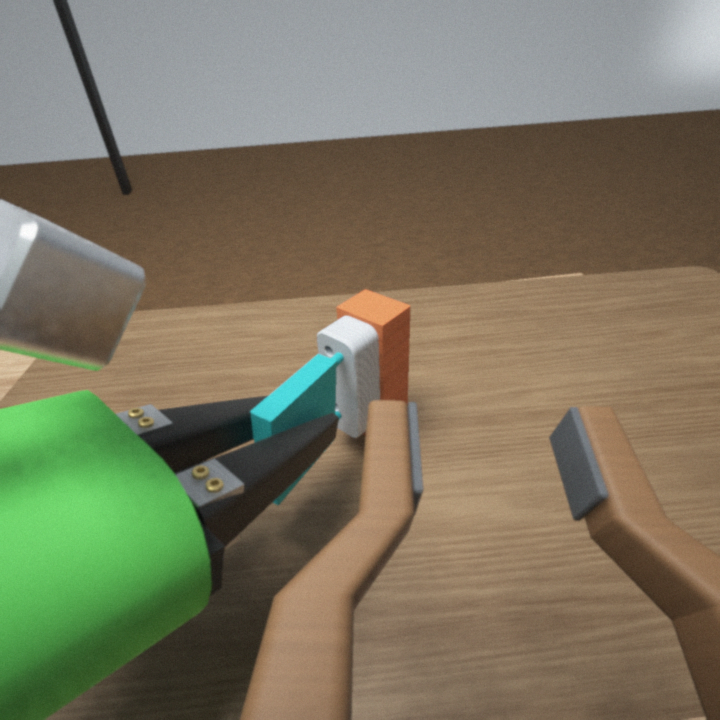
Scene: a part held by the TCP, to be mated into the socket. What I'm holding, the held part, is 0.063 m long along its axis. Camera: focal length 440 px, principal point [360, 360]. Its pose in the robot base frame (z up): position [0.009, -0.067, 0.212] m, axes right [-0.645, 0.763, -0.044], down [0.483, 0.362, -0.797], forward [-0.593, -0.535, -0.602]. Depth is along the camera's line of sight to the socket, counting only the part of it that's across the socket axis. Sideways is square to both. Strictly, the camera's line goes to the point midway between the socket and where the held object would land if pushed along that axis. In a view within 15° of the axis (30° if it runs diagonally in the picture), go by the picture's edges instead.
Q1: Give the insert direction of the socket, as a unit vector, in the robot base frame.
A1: [-1.00, 0.00, 0.00]
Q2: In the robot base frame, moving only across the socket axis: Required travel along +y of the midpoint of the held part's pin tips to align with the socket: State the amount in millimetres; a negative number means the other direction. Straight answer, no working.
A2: -7.8
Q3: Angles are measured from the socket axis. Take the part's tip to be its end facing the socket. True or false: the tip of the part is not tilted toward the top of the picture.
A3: False
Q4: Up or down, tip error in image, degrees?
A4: Up 6°
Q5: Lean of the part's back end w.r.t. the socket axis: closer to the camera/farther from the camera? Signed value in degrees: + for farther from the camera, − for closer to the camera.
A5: -12
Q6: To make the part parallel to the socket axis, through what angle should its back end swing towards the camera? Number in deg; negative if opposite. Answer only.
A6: -12
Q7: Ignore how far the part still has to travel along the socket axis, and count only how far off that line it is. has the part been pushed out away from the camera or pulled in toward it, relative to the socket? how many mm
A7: pulled in toward the camera, 5.7 mm
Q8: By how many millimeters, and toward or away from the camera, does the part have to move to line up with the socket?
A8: 5.7 mm away from the camera.
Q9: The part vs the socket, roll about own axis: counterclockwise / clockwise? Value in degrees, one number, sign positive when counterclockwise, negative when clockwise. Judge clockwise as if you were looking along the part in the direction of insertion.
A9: -3
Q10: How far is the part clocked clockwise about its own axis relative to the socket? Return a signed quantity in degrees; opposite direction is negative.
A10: 3
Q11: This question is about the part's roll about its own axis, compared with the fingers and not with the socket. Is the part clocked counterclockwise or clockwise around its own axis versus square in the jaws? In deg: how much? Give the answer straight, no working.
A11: Clockwise, 3 deg
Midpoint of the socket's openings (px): [331, 379]
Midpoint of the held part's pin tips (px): [339, 386]
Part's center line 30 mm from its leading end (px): [307, 418]
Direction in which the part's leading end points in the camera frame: [0.48, -0.48, 0.74]
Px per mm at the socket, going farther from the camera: 1.0
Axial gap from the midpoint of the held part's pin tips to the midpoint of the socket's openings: 2.5 mm
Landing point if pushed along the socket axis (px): [342, 384]
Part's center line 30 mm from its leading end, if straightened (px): [298, 418]
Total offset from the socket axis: 7.8 mm
